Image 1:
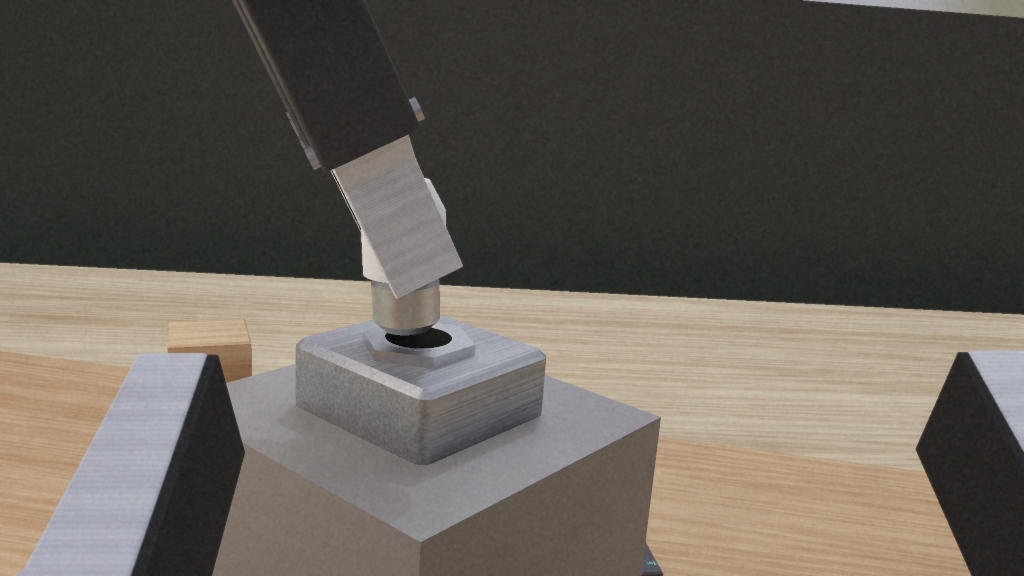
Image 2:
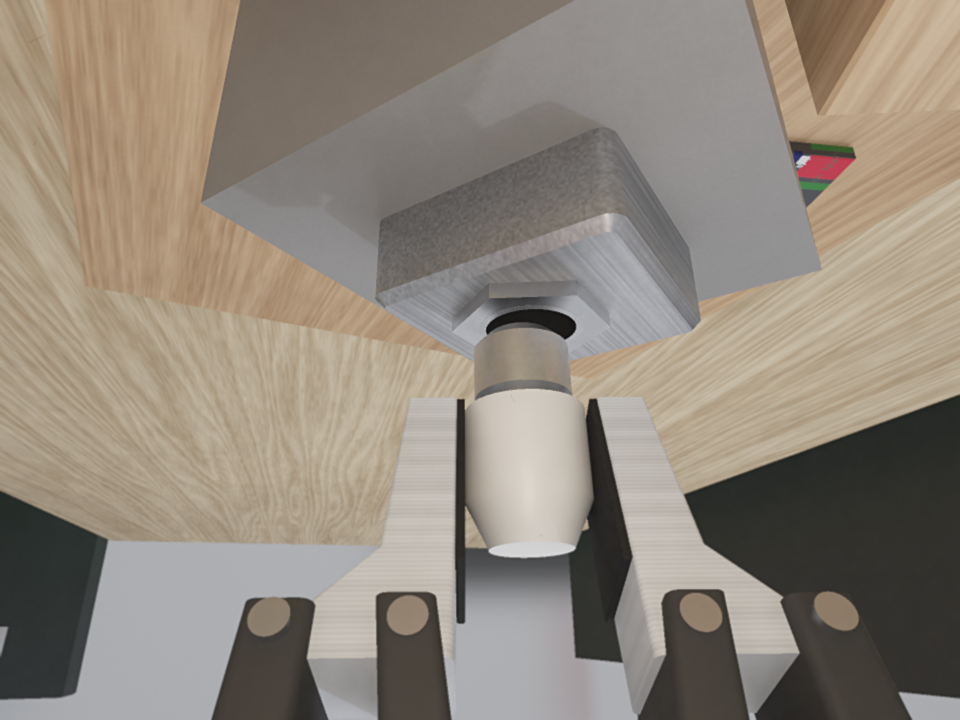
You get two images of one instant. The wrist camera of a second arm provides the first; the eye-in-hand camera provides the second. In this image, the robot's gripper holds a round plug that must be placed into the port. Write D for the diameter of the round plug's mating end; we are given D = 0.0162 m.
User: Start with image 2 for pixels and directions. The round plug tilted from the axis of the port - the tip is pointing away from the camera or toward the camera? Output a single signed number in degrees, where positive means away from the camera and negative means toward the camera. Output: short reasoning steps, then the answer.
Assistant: If it were straight, the round plug would be seen about 65° from end-on
It's seen about 62° from end-on
Its back end leans 65 - 62 = 3° toward the camera, so its tip points away from the camera
Final answer: 3
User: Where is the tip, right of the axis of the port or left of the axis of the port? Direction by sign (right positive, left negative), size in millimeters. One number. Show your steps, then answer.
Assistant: Tip at (519, 338), port at (530, 329)
Gap along the axis ≈ 3.4 mm
Pushed straight in, it lands at (519, 320)
Its miss has a component of 11.4 px left
Scale that way ≈ 5.6 px/mm
Offset = 11.4 / 5.6 = 2.0 mm
Final answer: -2.0
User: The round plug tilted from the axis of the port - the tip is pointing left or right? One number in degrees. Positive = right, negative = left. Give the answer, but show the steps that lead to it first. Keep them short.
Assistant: Tip at (519, 338)
30 mm back along its center line: (529, 510)
If it were straight, that would be at (526, 513)
The difference has a component of 3.2 px right
At about 6.49 px/mm, that's 3.2 / 6.49 = 0.5 mm
Its back end leans asin(0.5 / 30) = 1° that way, so its tip points left
Final answer: -1
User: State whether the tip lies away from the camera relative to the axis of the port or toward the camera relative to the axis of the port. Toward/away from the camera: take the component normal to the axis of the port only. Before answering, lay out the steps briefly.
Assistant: Image 2: tip at (519, 338), port at (530, 329)
Image 1: tip at (406, 327), port at (418, 337)
Let g be the gap along the axis, d the offset away from image 2's camera, and s the offset to the right in image 2
s ≈ -2.0 mm
In image 2 it looks 1.5 mm out along the axis: 0.9 g + 0.43 d = 1.5
In image 1 it looks -3.0 mm across the axis (right is positive): 0.95 d - 0.3 s = -3.0
Solving: g = 3.5 mm, d = -3.8 mm
Final answer: Toward
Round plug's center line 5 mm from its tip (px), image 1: (406, 307)
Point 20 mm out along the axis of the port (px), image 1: (422, 258)
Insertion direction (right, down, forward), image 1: [-0.07, 0.96, 0.28]
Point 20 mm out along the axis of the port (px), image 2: (535, 436)
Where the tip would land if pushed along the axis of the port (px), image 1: (406, 340)
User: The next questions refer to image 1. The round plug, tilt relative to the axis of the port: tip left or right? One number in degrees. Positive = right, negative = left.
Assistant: 4
